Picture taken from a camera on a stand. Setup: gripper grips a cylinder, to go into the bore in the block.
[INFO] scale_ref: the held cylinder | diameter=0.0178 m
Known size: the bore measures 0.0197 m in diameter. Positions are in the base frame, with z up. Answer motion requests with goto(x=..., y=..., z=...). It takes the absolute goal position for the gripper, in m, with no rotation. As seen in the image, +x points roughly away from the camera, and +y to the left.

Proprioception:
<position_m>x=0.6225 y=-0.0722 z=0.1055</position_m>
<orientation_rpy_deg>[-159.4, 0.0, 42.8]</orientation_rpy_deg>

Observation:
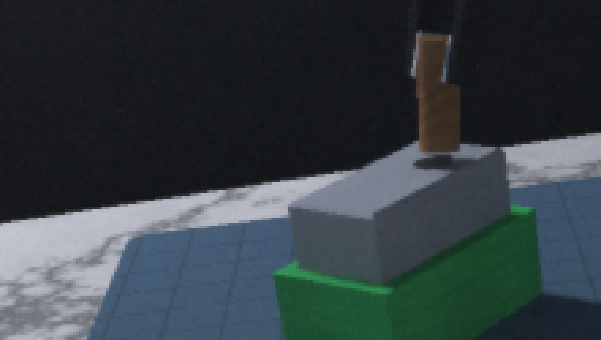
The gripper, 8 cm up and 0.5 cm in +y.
goto(x=0.6225, y=-0.0672, z=0.1855)
